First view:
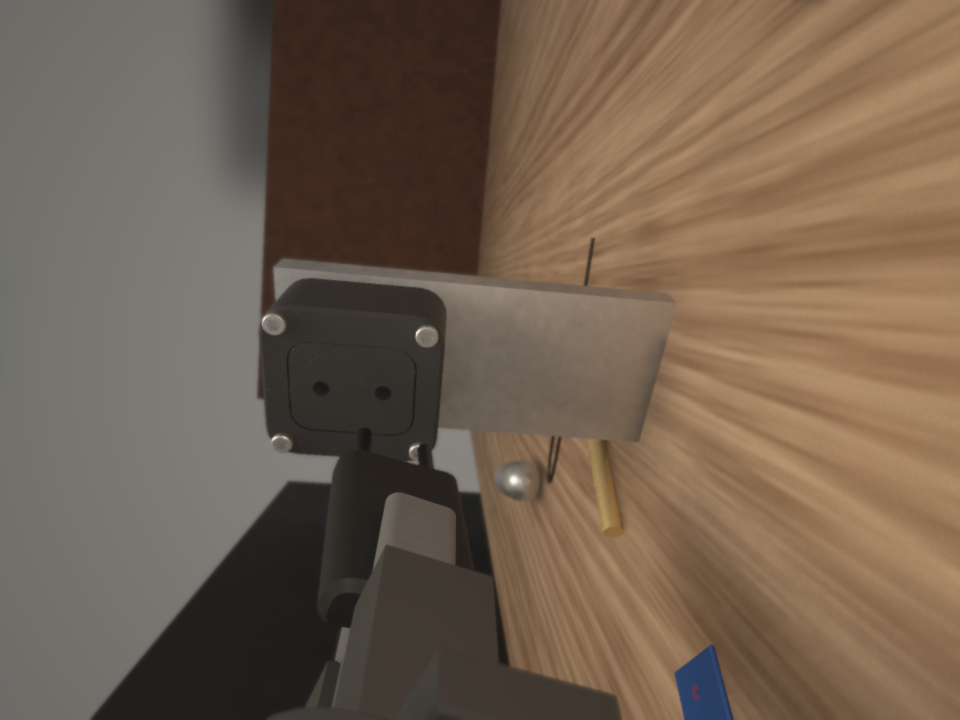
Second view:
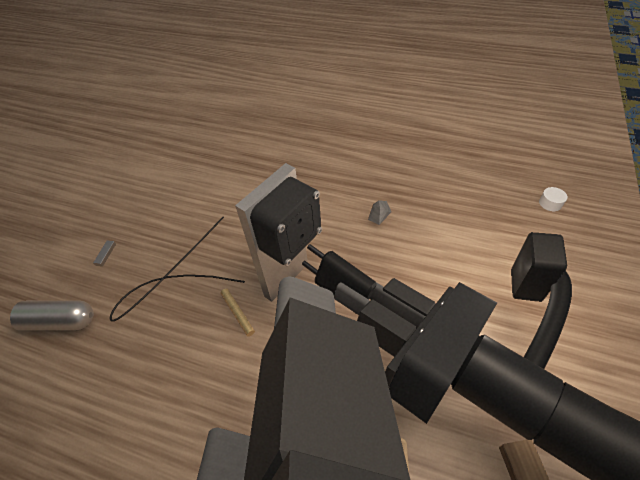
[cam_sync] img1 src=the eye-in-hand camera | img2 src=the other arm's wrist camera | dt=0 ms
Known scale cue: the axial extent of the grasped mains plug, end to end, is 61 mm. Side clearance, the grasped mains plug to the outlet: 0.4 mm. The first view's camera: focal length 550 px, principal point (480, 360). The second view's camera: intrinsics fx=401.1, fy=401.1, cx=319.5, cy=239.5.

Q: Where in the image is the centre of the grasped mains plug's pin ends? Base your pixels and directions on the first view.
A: (394, 440)
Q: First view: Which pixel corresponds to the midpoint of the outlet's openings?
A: (352, 391)
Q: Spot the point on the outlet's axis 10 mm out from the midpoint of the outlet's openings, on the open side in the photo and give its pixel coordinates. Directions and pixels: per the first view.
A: (346, 408)
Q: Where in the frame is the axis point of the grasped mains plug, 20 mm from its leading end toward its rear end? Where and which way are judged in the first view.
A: (396, 484)
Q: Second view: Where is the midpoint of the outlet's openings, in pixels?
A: (300, 229)
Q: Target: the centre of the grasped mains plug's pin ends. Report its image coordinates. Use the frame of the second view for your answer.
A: (305, 254)
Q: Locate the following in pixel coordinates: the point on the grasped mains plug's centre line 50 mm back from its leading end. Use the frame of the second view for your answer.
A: (355, 290)
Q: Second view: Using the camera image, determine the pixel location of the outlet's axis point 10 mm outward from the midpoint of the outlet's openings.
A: (310, 234)
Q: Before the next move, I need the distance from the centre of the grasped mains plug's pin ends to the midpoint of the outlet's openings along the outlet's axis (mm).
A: 11.3 mm
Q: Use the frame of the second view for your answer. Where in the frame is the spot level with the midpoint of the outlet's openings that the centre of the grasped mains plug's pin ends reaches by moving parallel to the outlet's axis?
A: (295, 247)
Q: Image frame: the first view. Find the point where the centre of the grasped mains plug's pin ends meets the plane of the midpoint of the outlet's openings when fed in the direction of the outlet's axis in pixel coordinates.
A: (398, 420)
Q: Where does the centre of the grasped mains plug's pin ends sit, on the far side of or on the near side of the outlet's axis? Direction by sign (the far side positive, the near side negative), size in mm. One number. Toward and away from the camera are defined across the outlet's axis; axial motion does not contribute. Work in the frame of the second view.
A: 8.4
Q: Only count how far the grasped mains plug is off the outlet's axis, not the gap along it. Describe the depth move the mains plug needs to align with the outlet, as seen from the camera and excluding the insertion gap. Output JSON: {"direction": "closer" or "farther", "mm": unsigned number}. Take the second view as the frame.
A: {"direction": "closer", "mm": 8.4}
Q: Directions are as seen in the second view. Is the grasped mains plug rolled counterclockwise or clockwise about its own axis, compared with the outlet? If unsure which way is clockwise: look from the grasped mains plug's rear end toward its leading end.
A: Clockwise
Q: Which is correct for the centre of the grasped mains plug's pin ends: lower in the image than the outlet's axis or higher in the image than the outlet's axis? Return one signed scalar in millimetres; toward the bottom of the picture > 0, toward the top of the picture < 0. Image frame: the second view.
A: 15.2
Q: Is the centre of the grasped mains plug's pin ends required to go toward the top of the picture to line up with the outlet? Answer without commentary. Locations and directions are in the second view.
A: Yes
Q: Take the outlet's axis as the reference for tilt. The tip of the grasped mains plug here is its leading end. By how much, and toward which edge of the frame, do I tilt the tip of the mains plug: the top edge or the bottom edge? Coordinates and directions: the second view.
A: 4° toward the bottom edge
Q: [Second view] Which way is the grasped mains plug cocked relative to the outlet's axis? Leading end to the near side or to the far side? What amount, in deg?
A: Near side, 6 degrees
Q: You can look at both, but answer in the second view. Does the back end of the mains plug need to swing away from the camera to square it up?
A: No
